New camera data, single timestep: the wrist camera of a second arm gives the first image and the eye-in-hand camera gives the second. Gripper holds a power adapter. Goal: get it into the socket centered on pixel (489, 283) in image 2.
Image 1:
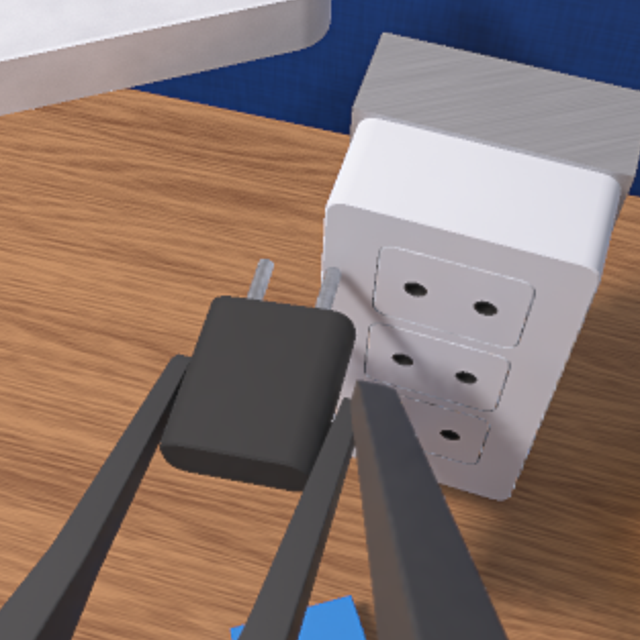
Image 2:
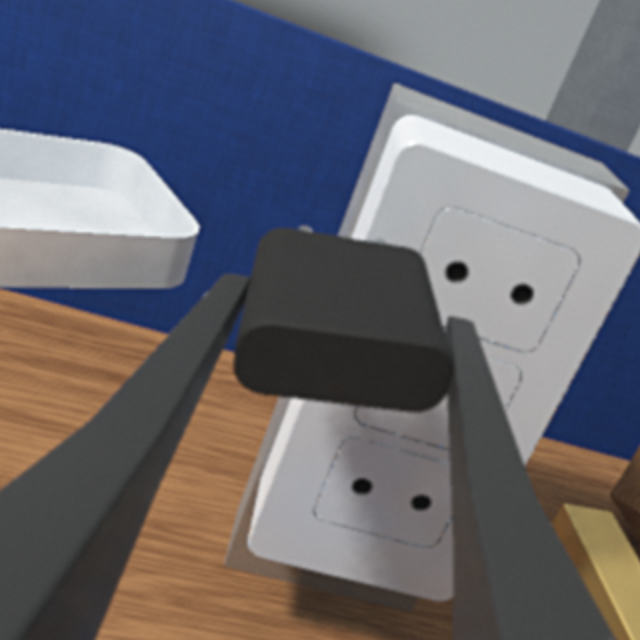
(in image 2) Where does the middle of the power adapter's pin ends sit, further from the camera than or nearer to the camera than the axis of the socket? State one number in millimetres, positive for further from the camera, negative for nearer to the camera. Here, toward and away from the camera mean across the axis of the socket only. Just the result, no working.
-18

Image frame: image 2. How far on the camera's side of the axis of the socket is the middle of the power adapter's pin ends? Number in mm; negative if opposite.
18

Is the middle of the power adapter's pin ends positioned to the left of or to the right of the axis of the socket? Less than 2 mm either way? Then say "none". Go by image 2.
left

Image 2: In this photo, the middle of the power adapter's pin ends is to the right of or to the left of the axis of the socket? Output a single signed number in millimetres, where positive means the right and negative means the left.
-37

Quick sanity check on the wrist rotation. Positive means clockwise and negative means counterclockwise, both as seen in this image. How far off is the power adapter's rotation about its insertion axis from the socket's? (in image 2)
-9°

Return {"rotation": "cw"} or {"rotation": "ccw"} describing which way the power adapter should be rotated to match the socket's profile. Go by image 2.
{"rotation": "cw"}

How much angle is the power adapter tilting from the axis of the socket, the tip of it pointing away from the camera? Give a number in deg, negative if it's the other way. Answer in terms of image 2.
-1

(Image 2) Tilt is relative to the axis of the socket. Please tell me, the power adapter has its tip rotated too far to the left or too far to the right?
Too far to the left.

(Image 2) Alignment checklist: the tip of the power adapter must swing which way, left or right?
right

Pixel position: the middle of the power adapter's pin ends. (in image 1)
(300, 266)

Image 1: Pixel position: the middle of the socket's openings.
(450, 299)

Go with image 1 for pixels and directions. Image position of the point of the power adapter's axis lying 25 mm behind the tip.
(275, 342)

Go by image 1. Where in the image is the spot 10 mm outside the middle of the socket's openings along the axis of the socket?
(440, 329)

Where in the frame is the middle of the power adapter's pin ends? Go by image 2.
(341, 239)

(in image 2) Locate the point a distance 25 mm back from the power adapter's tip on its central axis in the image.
(342, 281)

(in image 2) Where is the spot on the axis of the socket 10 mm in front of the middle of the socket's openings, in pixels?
(495, 299)

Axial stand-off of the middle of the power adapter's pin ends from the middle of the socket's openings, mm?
2 mm

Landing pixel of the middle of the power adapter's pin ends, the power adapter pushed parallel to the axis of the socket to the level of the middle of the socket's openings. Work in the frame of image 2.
(341, 236)

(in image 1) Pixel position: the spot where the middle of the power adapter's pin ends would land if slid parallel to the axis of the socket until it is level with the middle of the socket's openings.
(302, 260)

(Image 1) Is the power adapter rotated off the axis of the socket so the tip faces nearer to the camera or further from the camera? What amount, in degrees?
1 degree further

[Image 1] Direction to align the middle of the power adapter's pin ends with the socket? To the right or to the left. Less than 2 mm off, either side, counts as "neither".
right

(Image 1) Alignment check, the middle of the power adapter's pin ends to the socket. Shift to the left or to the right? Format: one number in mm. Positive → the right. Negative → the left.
41
